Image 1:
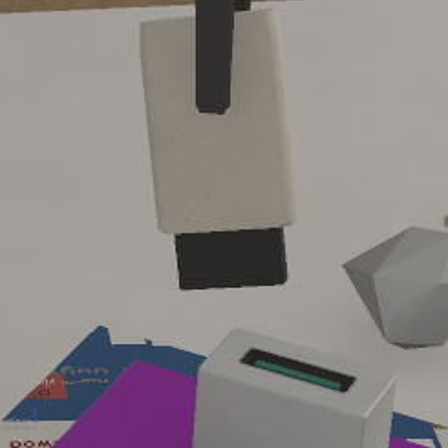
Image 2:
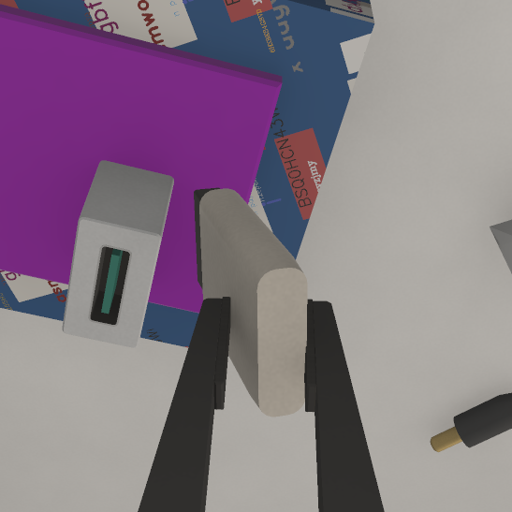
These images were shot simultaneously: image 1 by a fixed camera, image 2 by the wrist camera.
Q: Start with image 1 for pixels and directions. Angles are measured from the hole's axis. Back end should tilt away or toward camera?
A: toward
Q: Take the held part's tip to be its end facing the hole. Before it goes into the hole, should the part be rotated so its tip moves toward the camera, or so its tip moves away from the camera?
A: It should be rotated so its tip moves away from the camera.
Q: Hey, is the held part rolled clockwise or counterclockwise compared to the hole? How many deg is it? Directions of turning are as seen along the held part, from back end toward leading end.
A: counterclockwise, 13°
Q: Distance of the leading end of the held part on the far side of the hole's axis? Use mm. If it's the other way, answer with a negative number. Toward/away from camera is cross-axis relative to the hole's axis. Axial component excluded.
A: 25
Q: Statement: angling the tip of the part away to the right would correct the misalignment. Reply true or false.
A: false
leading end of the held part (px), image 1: (233, 285)
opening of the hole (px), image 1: (297, 370)
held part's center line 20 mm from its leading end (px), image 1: (224, 185)
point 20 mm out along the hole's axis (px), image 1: (306, 277)
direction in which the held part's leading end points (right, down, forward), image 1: [0.12, 0.98, 0.14]
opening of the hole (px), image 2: (109, 286)
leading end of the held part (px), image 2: (208, 235)
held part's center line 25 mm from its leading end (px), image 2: (238, 279)
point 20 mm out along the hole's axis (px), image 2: (93, 343)
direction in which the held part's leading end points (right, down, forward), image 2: [-0.27, -0.41, 0.87]
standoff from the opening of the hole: 3 mm
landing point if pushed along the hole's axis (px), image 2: (209, 228)
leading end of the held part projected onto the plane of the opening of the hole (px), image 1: (232, 298)
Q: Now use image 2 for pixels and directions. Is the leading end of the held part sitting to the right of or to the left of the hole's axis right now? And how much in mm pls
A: right, 19 mm
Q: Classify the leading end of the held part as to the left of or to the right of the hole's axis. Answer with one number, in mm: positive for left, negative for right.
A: -19
